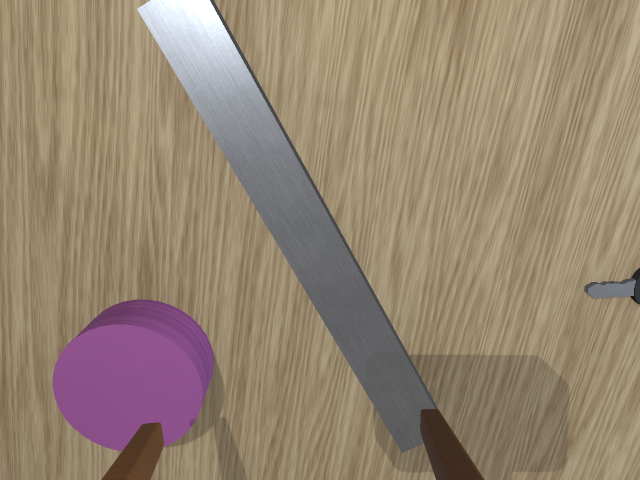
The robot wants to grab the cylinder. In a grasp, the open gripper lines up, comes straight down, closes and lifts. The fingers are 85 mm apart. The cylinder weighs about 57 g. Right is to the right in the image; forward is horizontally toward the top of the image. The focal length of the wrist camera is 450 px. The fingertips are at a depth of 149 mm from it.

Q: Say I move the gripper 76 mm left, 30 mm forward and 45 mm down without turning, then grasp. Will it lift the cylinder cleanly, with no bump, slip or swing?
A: No

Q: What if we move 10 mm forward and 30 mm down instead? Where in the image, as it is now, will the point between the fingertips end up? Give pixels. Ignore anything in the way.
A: (294, 354)

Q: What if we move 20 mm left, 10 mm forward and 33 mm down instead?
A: (243, 349)

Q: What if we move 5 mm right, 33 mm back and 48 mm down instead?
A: (307, 415)

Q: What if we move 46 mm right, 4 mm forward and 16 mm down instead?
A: (418, 385)

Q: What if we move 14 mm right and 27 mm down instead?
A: (329, 379)

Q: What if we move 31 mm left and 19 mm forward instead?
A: (193, 378)
